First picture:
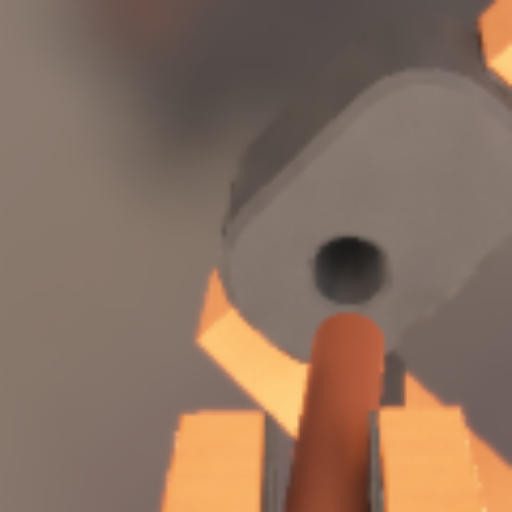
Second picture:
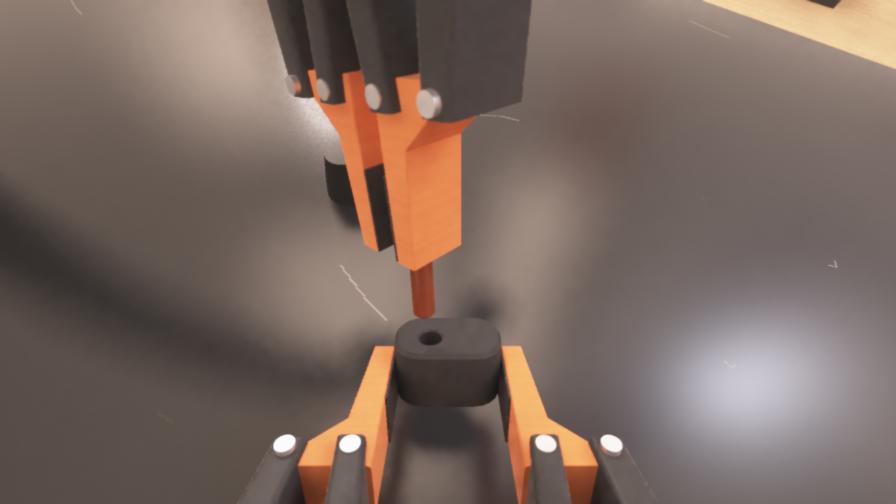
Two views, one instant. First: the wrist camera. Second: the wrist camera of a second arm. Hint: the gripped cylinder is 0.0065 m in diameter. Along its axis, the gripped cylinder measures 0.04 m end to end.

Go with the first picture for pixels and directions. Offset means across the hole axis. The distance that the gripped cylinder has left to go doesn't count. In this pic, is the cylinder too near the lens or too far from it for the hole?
Too far
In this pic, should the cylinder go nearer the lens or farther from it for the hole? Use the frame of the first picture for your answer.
Nearer
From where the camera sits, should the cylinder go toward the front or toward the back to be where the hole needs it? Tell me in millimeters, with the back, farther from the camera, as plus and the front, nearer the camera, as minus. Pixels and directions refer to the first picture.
-2.2 mm
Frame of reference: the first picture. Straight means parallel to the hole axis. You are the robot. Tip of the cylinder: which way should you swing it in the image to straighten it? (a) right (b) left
b
